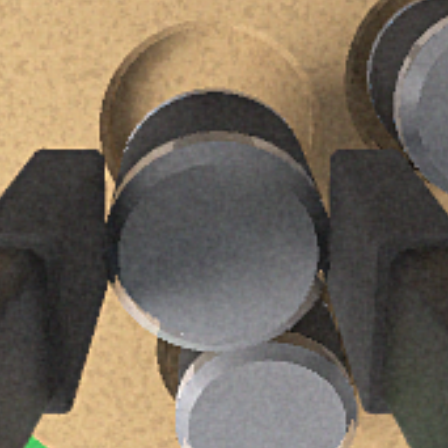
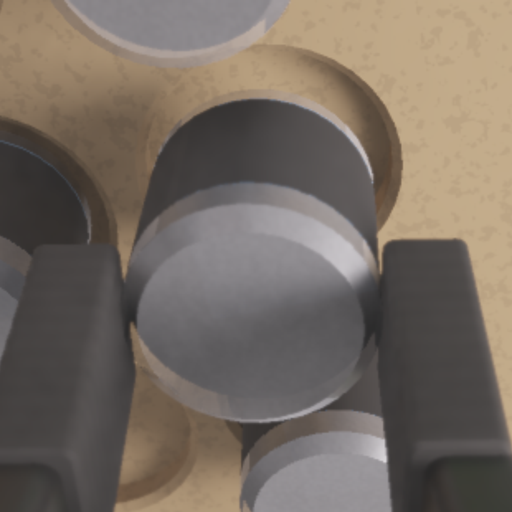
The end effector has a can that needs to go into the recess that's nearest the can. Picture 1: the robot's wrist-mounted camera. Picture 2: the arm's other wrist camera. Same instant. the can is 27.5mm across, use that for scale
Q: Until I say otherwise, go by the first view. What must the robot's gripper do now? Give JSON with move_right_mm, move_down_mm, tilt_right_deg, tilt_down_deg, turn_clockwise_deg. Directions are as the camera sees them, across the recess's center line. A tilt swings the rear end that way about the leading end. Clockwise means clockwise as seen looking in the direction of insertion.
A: {"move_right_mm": -0.5, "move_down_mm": -4.1, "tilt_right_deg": -1, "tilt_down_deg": -2, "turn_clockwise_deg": 0}
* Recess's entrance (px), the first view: [210, 130]
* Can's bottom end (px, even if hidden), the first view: [213, 174]
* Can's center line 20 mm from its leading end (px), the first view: [216, 222]
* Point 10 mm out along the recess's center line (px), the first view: [209, 145]
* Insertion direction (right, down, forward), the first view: [0.00, -0.17, 0.99]
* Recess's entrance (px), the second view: [269, 171]
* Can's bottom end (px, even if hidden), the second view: [263, 186]
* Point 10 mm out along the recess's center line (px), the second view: [268, 210]
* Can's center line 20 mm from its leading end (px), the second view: [256, 270]
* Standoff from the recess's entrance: 11.0 mm
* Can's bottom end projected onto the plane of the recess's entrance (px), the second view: [264, 144]
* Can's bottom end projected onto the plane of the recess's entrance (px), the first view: [213, 155]
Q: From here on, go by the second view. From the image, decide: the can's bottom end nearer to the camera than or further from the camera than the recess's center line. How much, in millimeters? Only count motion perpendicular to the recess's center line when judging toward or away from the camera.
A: 4.1 mm nearer
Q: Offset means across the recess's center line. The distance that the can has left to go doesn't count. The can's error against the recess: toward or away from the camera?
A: Toward
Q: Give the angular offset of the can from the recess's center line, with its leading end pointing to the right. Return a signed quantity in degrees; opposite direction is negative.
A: 2
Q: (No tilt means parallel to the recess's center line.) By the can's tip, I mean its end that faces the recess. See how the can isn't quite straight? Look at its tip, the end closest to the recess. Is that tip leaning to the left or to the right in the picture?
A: Right
